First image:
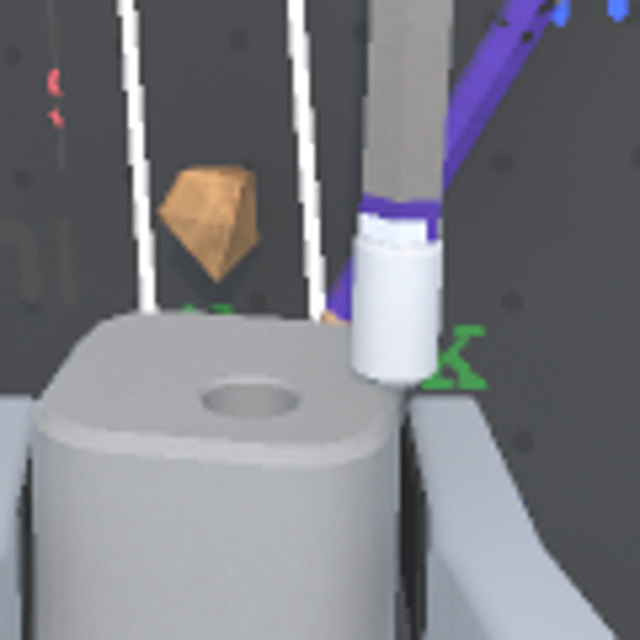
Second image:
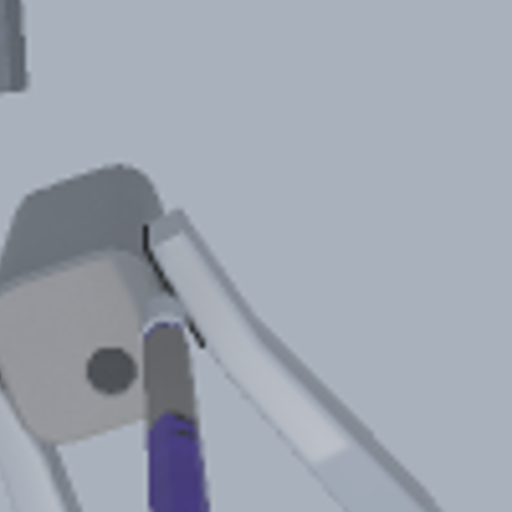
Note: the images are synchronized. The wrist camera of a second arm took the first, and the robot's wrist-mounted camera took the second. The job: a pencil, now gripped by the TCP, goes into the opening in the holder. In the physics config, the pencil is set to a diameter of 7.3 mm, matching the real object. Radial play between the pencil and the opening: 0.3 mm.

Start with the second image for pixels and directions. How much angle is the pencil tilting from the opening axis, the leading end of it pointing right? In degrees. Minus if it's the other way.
-1
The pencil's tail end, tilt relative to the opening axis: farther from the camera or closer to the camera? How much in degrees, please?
0°
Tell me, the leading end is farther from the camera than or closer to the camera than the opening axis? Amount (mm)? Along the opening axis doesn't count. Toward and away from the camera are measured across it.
Closer, 9.9 mm
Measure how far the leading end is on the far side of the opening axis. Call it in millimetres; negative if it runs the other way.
-9.9
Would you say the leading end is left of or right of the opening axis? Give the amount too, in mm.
Right, 8.1 mm
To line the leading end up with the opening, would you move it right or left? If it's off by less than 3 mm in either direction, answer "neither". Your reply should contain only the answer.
Left
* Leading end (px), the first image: [392, 375]
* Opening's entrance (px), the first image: [250, 396]
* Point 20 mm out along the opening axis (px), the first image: [253, 161]
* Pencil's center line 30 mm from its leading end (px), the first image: [411, 27]
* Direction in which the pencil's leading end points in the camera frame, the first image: [-0.03, 0.98, 0.21]
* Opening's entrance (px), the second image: [111, 371]
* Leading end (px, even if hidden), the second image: [163, 314]
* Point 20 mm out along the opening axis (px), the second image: [107, 414]
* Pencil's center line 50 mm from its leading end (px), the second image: [173, 426]
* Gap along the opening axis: 0.2 mm
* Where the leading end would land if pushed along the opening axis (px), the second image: [163, 314]
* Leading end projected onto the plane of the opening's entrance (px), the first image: [392, 377]
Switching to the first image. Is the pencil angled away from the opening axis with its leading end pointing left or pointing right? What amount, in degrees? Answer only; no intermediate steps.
Left, 1°
